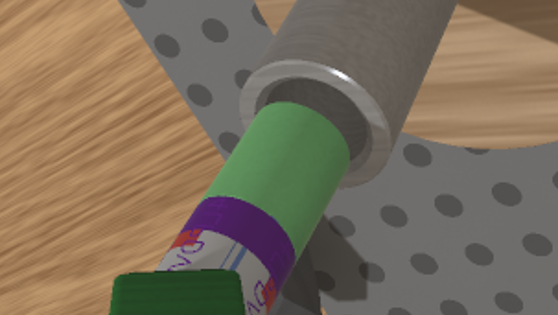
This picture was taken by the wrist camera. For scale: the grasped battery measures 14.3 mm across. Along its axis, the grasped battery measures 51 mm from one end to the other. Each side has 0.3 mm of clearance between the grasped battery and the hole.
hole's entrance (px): [312, 127]
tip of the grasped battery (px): [302, 141]
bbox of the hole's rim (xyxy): [262, 83, 364, 170]
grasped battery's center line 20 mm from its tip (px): [238, 246]
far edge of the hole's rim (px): [295, 161]
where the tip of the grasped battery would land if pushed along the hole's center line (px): [306, 133]
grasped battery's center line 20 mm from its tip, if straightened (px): [248, 242]
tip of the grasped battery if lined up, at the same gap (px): [308, 135]
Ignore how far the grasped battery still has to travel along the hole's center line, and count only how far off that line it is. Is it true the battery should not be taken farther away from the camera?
Yes
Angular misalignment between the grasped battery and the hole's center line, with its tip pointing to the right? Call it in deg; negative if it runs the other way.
2
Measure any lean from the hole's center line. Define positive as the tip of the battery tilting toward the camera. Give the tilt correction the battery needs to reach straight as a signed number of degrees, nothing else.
-5
